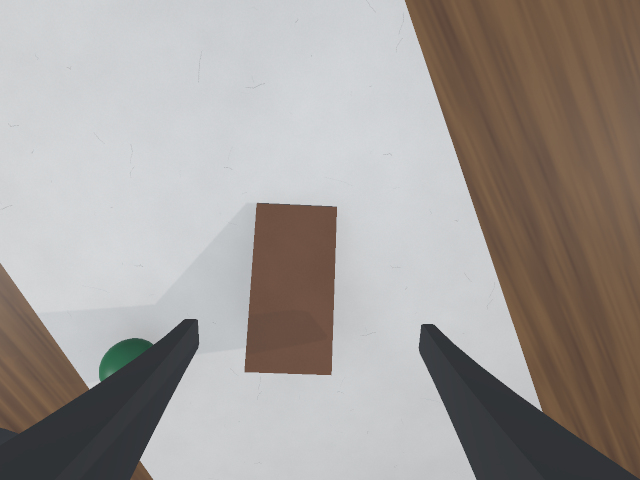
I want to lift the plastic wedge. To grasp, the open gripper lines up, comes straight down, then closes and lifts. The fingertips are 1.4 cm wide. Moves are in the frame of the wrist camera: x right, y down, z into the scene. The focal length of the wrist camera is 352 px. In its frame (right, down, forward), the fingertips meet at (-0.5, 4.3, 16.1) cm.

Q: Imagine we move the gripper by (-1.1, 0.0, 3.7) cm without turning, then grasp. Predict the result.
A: It's held firmly, and lifts cleanly.

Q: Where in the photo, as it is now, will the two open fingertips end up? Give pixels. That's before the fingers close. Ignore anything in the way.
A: (202, 314) and (382, 318)

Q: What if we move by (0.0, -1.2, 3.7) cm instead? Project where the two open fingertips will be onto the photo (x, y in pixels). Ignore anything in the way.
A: (221, 293) and (401, 297)

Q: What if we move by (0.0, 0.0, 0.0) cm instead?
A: (197, 331) and (419, 336)

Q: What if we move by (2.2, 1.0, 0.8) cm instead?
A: (250, 348) and (460, 352)
